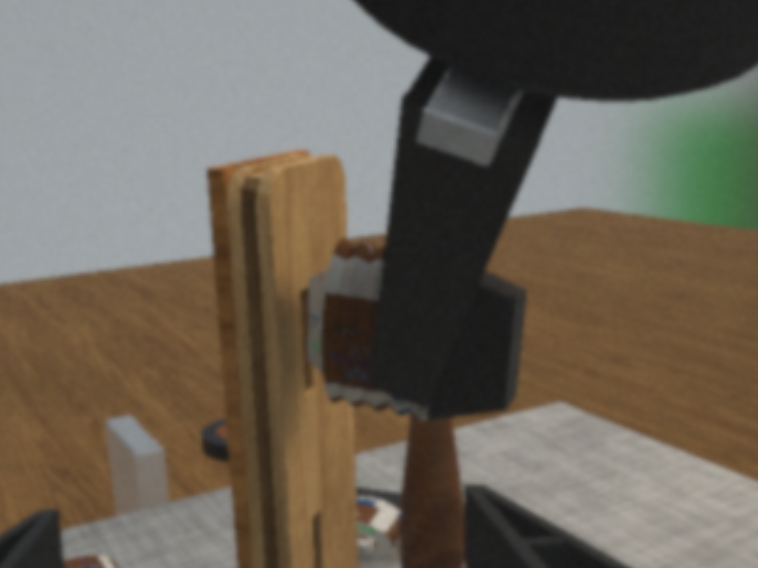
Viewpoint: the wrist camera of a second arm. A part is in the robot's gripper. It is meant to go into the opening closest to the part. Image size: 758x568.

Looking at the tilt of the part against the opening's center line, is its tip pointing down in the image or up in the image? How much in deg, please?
Up, 5°
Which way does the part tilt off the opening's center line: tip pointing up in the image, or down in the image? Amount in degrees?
Up, 5°
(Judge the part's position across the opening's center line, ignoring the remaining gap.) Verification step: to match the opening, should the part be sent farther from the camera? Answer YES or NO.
YES
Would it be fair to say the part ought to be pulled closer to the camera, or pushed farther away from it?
pushed
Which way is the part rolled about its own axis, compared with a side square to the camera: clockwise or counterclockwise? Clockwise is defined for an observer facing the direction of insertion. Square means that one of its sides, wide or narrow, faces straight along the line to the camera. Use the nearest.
Counterclockwise
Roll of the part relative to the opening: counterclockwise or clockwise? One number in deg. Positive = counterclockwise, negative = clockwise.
1
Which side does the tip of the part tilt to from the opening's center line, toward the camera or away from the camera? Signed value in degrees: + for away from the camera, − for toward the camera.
2
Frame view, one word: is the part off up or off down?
up
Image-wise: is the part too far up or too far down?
Too far up
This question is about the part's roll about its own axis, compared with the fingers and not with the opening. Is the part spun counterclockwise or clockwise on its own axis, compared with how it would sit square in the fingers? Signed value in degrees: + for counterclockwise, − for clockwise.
-28
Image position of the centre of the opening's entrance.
(307,341)
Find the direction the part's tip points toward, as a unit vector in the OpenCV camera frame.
[-0.91, -0.15, 0.39]
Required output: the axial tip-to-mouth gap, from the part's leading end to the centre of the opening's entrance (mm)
3.8 mm
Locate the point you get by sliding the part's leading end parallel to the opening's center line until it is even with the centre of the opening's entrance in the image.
(299,317)
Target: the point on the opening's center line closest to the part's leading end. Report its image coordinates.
(320,341)
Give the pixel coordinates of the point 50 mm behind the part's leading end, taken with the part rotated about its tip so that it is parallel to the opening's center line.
(498,328)
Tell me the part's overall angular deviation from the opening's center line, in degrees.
6°
